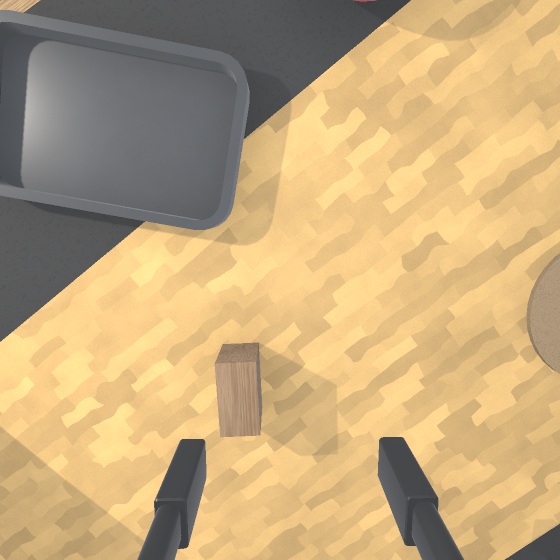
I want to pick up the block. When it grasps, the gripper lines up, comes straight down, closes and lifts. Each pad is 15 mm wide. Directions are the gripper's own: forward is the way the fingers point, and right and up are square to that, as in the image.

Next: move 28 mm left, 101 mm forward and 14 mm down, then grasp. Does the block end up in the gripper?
Yes.

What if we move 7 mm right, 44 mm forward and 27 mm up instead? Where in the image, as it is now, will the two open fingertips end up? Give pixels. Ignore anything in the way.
[233, 352] and [370, 351]

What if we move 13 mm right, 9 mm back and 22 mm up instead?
[237, 419] and [423, 417]

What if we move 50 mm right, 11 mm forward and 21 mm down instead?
[331, 487] and [487, 485]
